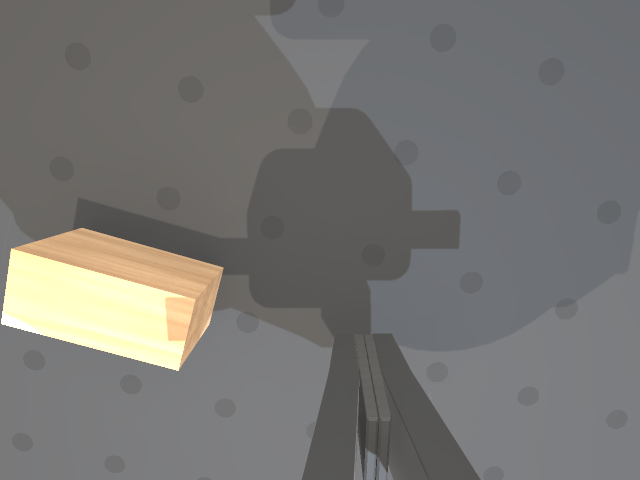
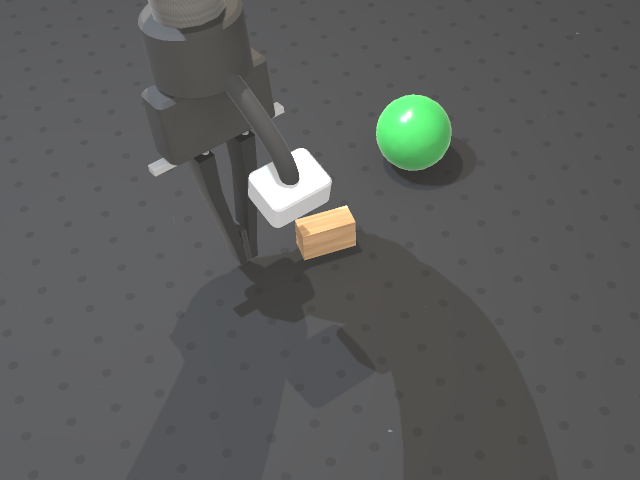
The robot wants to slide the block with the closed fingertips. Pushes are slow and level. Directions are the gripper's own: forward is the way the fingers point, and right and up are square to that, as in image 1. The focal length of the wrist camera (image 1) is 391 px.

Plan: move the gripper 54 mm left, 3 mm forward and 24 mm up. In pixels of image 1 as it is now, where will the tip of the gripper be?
(167, 282)

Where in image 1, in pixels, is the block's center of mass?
(125, 292)

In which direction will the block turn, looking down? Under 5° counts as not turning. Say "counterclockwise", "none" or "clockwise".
counterclockwise

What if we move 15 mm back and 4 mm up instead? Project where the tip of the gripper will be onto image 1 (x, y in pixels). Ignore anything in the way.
(368, 387)
